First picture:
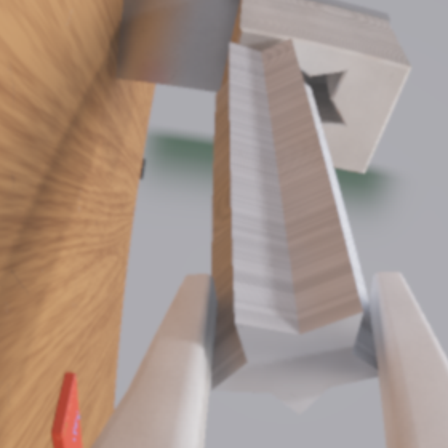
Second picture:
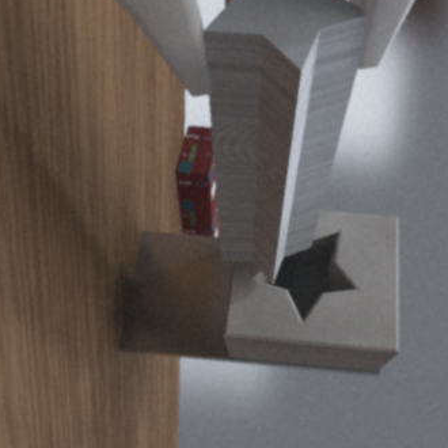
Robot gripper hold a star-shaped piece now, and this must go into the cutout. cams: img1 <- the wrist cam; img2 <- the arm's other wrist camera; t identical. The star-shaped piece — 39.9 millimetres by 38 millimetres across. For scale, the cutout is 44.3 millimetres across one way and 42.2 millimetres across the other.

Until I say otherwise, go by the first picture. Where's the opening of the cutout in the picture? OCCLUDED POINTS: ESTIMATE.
(301, 101)

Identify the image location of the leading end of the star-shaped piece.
(262, 76)

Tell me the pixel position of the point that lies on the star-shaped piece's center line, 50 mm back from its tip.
(270, 137)

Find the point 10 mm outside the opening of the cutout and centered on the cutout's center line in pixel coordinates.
(302, 113)

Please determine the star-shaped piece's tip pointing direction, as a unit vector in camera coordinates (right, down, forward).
[-0.09, -0.76, 0.64]

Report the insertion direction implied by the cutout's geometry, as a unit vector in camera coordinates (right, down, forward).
[-0.04, -0.79, 0.61]

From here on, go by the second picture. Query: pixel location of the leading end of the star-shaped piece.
(264, 240)

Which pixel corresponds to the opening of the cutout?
(306, 268)

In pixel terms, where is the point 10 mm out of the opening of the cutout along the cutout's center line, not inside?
(307, 261)

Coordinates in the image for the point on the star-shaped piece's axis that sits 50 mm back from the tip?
(268, 187)

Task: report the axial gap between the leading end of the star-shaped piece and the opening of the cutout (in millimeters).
3.2 mm

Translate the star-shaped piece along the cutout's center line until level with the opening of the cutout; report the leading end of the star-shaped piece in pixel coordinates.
(264, 242)

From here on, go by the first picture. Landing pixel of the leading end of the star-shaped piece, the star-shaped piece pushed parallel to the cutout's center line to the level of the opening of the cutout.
(262, 73)

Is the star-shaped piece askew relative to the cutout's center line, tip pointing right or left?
left

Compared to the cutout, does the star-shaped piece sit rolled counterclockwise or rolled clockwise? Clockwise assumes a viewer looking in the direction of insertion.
counterclockwise

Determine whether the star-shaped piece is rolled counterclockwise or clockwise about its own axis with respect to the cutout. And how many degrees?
counterclockwise, 15°

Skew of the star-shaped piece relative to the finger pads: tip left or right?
left

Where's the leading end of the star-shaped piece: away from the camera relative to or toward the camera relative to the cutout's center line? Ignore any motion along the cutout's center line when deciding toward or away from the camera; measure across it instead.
toward

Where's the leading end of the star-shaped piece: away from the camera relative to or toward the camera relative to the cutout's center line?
toward

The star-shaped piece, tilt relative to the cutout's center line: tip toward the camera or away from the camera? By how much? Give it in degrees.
away, 3°

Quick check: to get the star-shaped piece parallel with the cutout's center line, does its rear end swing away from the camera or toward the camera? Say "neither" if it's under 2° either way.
away

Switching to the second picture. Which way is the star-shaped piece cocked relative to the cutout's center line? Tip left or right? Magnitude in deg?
left, 2°

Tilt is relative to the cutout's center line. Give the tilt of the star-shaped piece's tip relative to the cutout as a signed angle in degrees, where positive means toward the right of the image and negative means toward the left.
-2°
